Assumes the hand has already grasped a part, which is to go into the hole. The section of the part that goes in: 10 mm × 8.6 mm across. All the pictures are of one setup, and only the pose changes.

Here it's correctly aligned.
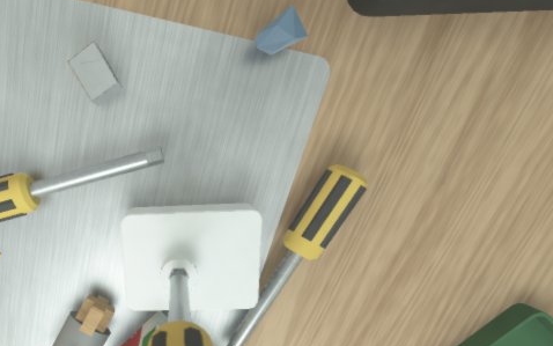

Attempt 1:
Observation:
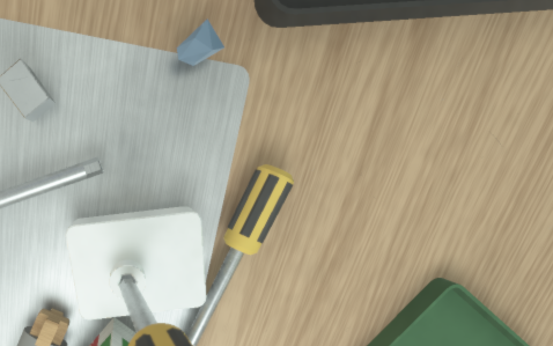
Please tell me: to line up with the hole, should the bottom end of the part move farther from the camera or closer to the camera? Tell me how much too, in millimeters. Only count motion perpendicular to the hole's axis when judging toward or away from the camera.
0.0 mm
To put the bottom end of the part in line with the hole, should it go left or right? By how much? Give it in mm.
0.1 mm right
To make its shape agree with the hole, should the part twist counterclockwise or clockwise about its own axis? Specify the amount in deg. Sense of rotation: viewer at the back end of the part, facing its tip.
5° counterclockwise
